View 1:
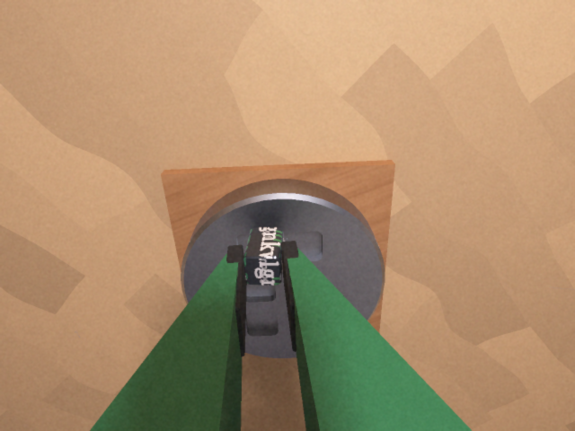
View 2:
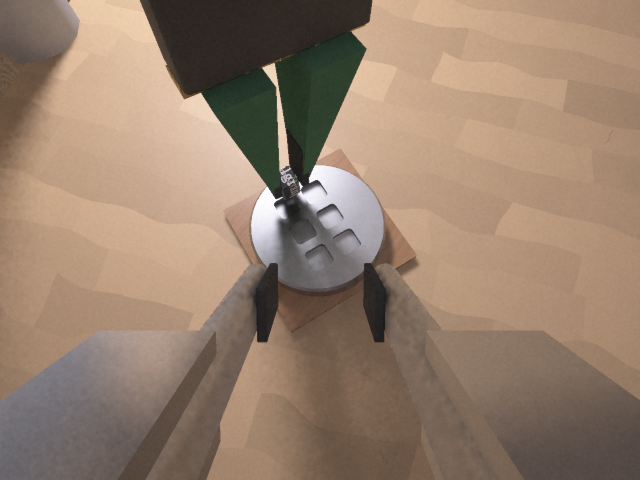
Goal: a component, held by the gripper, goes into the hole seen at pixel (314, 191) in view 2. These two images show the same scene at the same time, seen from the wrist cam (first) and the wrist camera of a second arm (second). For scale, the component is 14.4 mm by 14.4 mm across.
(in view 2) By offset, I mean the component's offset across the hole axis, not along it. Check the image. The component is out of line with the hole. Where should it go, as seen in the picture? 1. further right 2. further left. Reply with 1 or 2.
1

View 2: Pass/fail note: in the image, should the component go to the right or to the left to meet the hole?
To the right

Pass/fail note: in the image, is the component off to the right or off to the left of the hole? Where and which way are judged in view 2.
Off to the left

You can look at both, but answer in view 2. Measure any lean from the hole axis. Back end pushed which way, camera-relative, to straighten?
Away from the camera.

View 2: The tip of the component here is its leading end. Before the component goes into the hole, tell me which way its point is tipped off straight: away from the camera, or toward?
Away

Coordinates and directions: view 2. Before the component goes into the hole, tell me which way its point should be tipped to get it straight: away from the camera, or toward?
Toward

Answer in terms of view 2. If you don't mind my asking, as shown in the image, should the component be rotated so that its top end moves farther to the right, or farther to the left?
Its top end should move 2° farther to the right.
